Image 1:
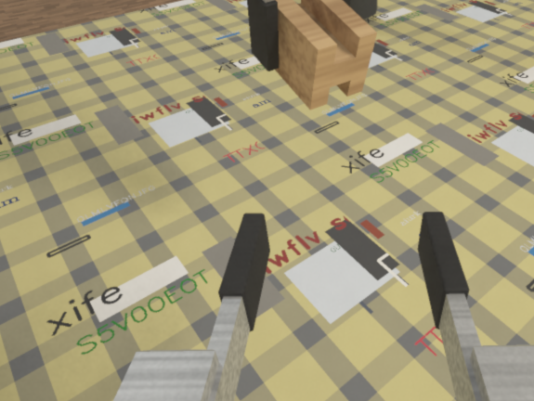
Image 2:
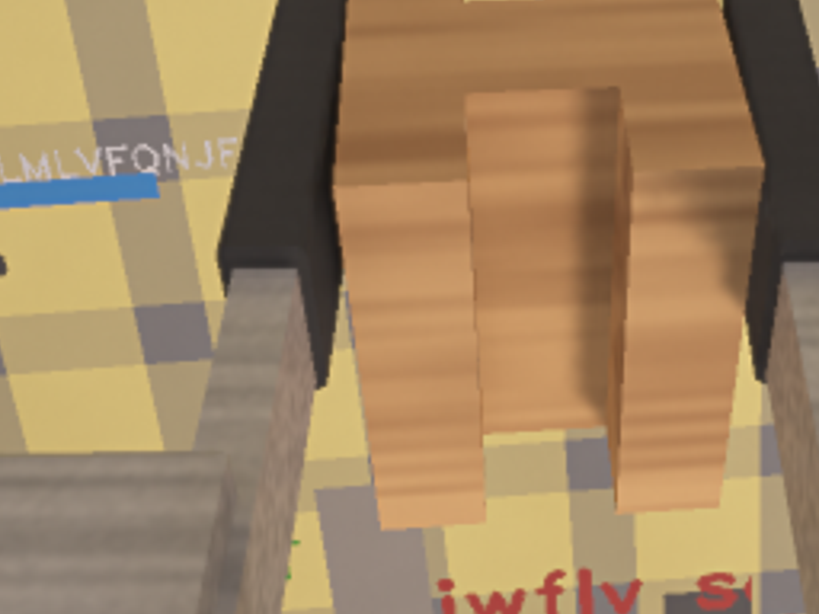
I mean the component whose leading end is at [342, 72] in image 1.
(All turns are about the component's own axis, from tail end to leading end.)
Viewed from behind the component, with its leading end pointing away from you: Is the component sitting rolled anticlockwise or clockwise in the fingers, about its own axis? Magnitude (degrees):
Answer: anticlockwise, 3°

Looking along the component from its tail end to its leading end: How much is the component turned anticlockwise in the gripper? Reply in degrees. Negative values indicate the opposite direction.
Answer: 3

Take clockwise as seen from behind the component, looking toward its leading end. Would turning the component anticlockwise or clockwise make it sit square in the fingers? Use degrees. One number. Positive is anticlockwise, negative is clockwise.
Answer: -3
